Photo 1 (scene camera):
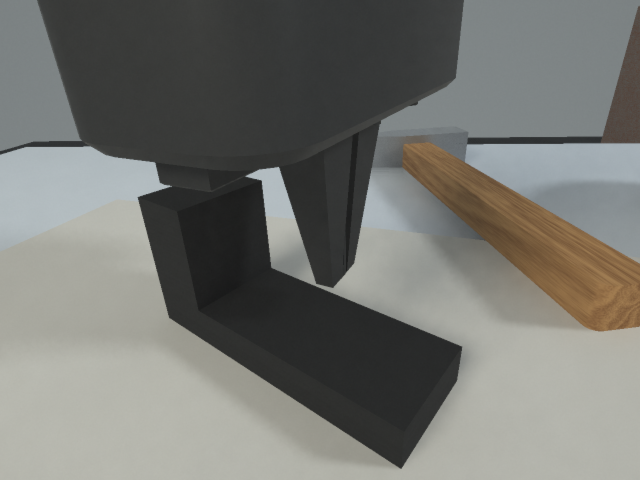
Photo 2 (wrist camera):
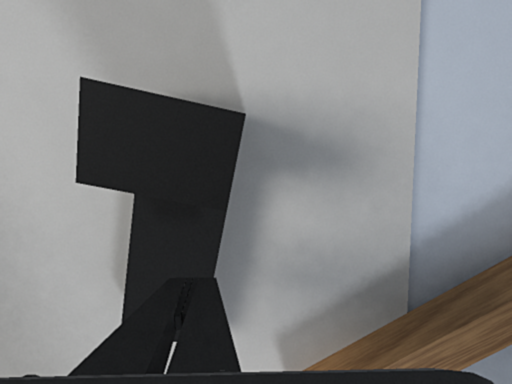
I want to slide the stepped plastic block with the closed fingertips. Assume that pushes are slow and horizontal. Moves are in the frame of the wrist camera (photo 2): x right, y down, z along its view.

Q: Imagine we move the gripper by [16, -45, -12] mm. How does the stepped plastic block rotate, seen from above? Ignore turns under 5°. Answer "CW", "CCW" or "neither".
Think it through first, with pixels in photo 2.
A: The push goes from [193, 283] to [229, 170].
In photo 2, it goes mostly up.
The center of mass is at [179, 202]. Projected to the push's height, it's at [172, 212].
The push's line passes right of the center of mass.
Pushing up, right of the center of mass, turns it counterclockwise.
Answer: CCW
